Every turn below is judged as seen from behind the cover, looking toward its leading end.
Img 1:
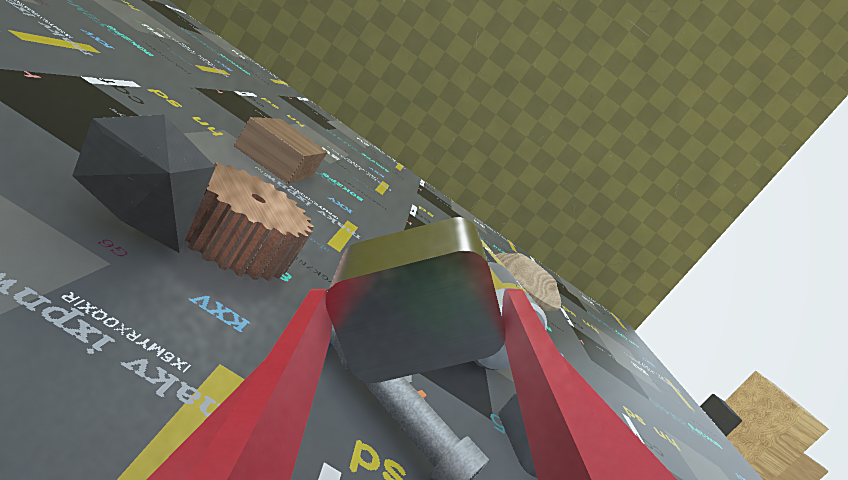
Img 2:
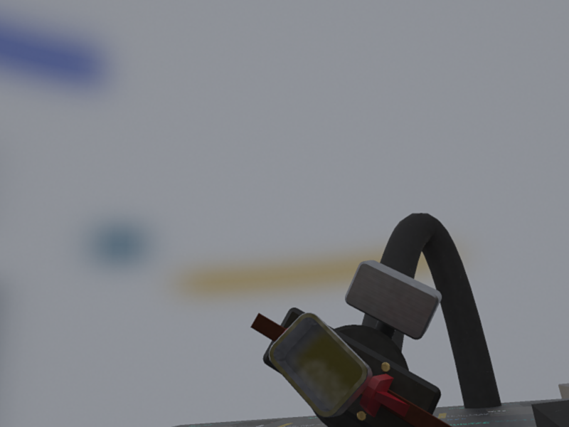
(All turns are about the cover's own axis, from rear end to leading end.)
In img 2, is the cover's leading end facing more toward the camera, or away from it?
toward

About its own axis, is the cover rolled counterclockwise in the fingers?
yes

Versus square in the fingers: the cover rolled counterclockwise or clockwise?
counterclockwise
